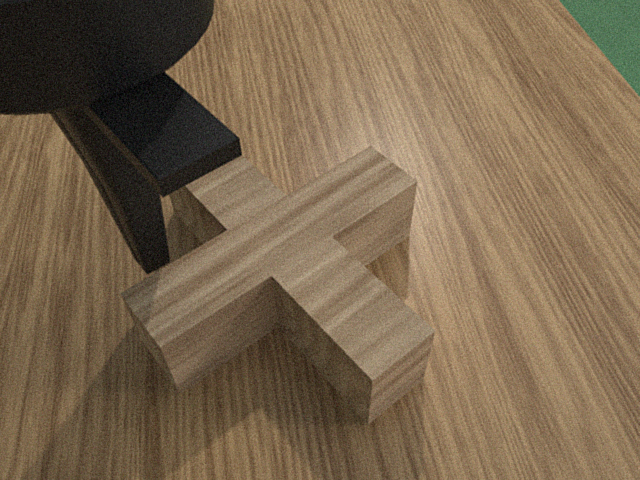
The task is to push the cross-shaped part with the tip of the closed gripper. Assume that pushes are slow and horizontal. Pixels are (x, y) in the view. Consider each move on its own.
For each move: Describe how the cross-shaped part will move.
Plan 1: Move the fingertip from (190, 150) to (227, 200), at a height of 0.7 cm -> It slides along with almost no turn.
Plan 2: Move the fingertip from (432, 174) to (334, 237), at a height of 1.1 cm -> It slides along with almost no turn.
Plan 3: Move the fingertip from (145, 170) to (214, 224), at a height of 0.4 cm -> It slides along with almost no turn.
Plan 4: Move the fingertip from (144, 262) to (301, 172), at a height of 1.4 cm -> It slides, and turns clockwise by about 45° (seen from above).
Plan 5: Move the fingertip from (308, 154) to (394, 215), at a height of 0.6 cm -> It slides, and turns clockwise by about 20° (seen from above).
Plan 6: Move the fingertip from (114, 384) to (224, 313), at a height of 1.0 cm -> It slides along with almost no turn.
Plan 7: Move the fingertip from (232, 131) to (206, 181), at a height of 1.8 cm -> It slides, and turns counterclockwise by about 15° (seen from above).
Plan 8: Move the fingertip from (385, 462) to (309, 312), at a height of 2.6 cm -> It slides, and turns counterclockwise by about 10° (seen from above).
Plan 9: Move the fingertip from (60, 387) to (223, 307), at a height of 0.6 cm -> It slides along with almost no turn.
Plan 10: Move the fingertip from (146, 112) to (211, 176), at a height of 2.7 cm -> It slides along with almost no turn.
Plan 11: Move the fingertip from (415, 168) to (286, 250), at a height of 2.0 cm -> It slides along with almost no turn.
